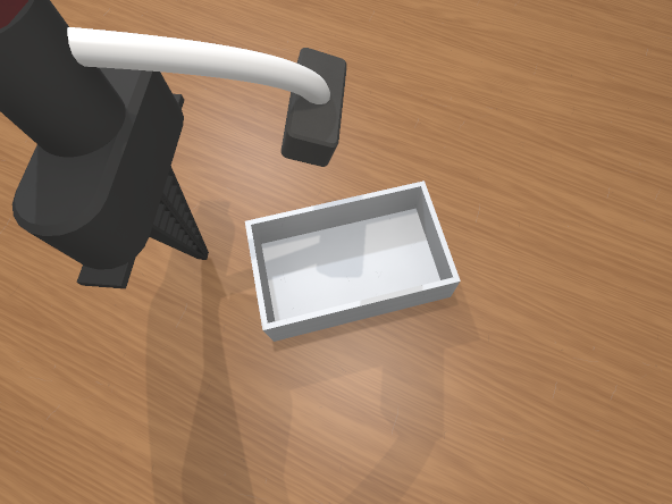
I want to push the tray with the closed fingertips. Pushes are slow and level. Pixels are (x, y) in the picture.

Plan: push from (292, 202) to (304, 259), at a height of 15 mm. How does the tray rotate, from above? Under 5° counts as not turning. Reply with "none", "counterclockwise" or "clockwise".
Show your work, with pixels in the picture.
In the picture, it goes mostly down.
The center of mass is at (350, 262).
The push's line passes left of the center of mass.
Pushing down, left of the center of mass, turns it counterclockwise.
Answer: counterclockwise
